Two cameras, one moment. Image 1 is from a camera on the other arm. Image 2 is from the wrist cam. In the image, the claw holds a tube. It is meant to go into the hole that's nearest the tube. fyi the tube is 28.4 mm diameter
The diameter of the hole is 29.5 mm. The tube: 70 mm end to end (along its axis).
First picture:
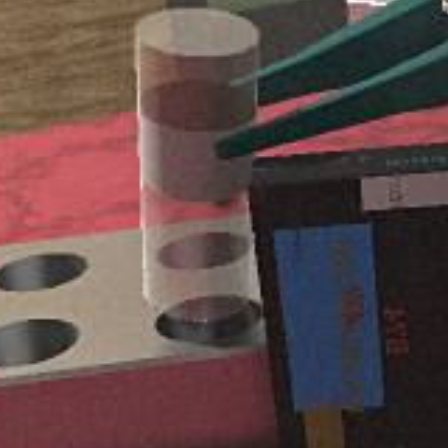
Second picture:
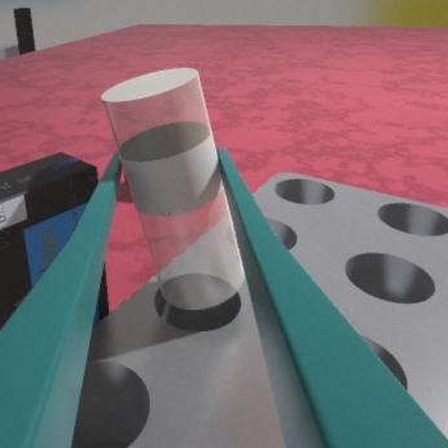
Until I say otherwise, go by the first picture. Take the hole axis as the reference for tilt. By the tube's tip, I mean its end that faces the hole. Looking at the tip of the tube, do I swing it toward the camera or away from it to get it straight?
Toward
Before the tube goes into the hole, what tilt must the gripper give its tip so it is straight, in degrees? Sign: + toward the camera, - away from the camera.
+10°
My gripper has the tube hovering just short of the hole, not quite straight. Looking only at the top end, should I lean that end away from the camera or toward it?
Away from the camera.
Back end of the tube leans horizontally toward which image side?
Right
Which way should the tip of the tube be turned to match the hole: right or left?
Right
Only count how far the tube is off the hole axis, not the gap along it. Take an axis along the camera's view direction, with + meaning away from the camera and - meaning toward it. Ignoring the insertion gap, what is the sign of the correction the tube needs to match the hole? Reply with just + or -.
-
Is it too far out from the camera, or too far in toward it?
Too far out from the camera, 0.9 mm.
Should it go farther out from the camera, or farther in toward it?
Farther in toward the camera, 0.9 mm.
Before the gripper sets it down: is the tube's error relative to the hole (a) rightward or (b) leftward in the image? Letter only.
b
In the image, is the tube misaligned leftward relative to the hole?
Yes
